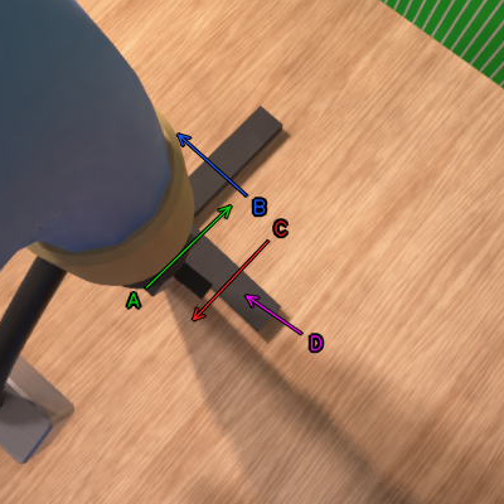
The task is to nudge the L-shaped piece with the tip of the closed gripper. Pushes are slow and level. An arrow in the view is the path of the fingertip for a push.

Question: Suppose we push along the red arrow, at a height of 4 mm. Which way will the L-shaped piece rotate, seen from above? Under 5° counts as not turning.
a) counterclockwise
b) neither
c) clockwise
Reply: c
